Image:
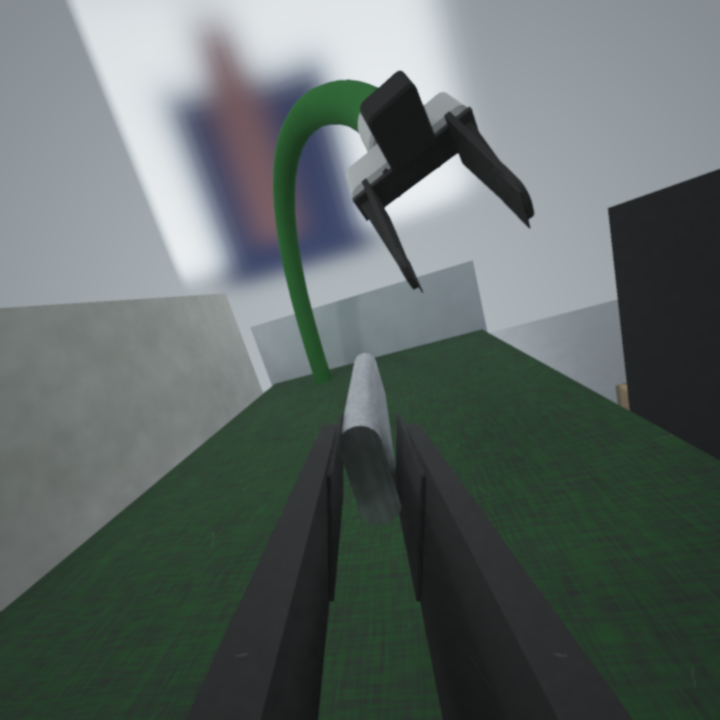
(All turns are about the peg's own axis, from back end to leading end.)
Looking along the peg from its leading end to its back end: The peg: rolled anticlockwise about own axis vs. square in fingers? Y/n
No

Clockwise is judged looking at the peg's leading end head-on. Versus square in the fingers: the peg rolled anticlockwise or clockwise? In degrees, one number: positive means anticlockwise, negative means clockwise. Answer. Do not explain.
-16

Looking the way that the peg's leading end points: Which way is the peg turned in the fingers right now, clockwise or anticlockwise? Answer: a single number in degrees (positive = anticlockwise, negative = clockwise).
16
